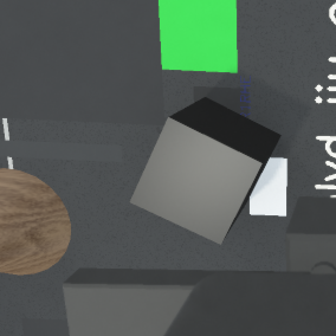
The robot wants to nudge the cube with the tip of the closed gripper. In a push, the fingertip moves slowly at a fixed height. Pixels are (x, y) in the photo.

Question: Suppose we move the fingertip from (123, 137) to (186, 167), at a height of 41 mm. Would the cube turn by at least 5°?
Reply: No.

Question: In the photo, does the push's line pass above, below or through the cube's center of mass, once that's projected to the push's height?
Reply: Through it

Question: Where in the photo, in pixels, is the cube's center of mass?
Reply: (212, 165)
